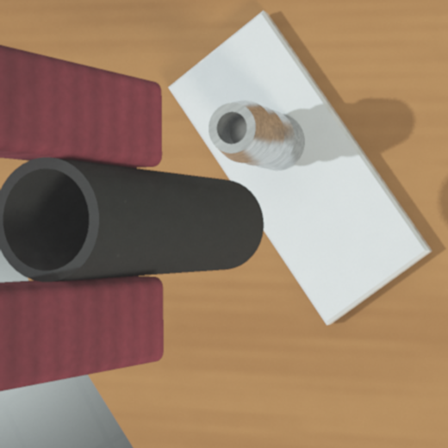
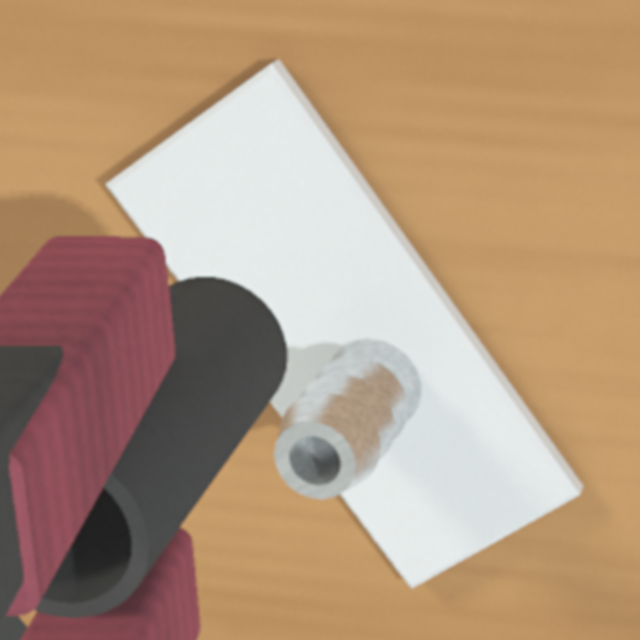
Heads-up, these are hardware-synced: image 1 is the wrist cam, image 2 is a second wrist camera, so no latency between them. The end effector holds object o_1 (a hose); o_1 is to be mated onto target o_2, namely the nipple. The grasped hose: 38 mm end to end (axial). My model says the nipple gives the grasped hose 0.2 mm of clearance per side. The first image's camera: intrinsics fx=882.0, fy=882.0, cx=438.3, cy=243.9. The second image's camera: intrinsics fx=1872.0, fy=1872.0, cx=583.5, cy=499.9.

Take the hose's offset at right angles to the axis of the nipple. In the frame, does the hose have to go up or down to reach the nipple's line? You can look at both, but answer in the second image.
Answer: It has to go down in the frame.
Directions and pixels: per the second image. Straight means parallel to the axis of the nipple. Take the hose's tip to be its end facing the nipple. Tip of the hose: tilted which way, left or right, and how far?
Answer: 4° to the left
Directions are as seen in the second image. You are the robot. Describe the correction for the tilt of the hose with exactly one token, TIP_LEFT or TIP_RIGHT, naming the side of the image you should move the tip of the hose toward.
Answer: TIP_RIGHT
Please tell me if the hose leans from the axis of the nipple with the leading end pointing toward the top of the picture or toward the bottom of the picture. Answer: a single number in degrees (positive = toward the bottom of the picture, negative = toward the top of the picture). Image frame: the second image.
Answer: 1
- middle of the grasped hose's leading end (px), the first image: [223, 224]
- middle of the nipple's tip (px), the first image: [231, 127]
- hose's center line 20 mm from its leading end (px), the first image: [144, 222]
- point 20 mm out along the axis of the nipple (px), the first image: [171, 108]
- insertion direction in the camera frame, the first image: [0.20, 0.00, 0.98]
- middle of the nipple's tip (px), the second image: [314, 460]
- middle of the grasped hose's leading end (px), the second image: [215, 346]
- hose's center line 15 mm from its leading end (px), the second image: [160, 411]
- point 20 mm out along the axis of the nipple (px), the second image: [242, 553]
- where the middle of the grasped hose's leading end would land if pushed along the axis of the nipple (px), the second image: [261, 301]
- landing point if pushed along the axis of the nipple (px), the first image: [256, 226]
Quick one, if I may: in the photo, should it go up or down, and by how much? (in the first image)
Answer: Up, 15.0 mm
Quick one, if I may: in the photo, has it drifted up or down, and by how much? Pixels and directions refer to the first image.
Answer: Down, 15.0 mm
